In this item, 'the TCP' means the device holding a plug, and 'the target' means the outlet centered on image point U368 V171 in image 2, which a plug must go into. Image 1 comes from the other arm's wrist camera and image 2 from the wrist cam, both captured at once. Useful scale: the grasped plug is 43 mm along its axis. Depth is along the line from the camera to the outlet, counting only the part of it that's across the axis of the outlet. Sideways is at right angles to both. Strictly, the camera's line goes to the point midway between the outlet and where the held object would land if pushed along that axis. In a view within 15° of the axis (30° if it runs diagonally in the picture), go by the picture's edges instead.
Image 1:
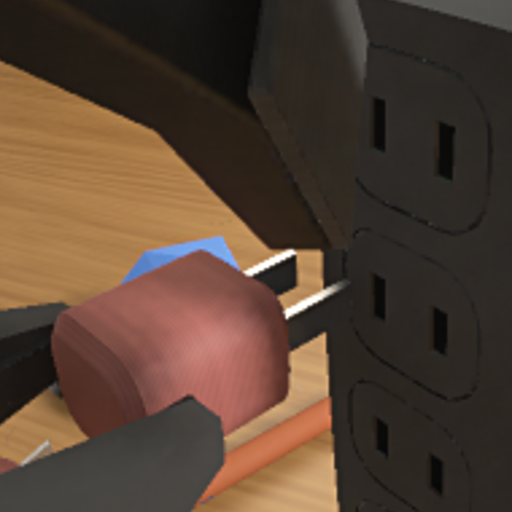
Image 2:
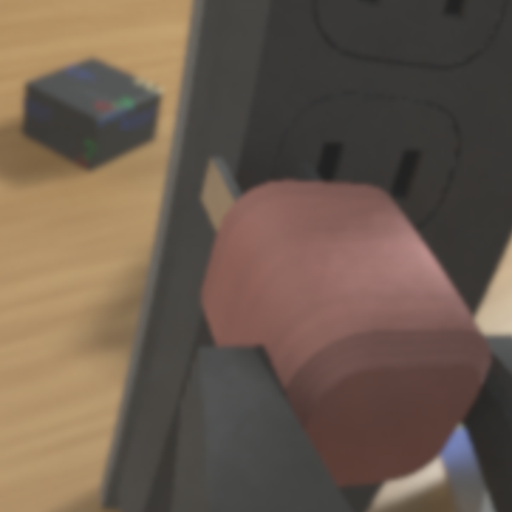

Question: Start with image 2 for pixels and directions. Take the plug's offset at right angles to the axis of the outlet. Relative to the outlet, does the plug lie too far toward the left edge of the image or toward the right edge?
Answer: It lies too far toward the left edge.

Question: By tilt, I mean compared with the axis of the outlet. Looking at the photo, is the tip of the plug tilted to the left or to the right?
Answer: To the left.

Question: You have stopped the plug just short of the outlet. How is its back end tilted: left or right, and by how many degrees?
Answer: Right, 3°

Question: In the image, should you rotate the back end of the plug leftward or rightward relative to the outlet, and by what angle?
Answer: Leftward, 3°
